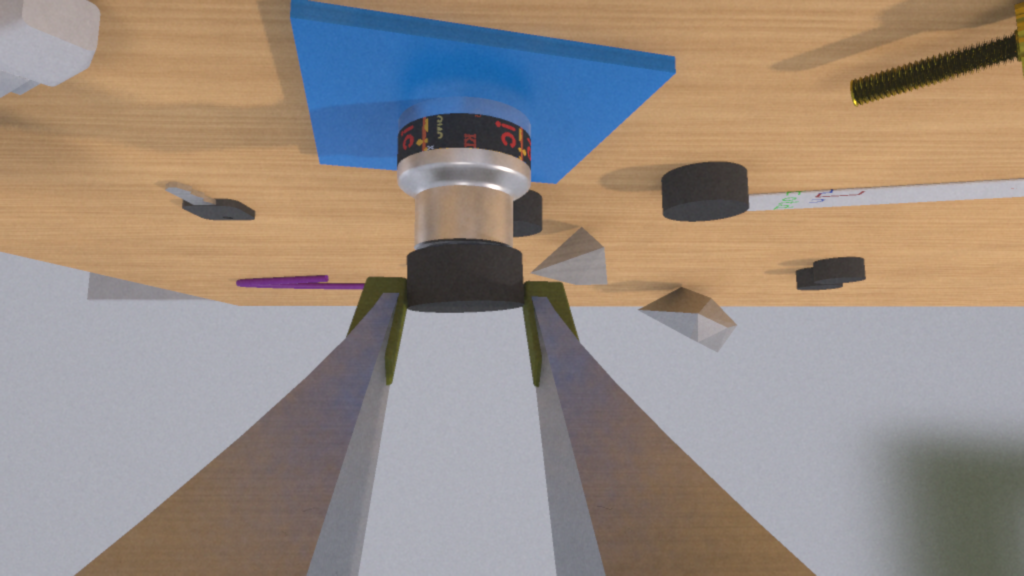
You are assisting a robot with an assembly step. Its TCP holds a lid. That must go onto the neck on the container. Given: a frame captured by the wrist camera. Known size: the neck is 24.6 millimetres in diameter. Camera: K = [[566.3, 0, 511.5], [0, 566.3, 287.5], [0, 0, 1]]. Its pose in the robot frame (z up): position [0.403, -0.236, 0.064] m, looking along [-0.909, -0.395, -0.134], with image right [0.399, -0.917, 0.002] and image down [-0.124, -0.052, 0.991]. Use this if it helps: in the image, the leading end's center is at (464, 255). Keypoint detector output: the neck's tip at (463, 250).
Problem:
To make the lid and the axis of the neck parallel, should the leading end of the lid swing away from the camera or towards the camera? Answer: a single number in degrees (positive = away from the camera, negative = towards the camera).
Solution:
0

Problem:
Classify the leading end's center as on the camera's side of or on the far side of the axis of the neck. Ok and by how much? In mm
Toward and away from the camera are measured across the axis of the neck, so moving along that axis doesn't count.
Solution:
Camera's side, 3.1 mm

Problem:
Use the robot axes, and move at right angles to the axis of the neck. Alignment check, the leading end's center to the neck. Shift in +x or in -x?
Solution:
-x

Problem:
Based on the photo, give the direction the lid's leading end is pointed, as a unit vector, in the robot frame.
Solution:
[-0.01, 0.03, -1.00]

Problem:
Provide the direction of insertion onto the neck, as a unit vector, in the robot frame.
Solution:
[0.00, 0.00, -1.00]
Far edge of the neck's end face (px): (463, 259)
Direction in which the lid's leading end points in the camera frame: [-0.04, -0.99, 0.13]
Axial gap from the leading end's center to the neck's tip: 1.7 mm
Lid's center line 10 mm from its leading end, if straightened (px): (464, 296)
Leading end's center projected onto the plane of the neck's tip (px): (464, 248)
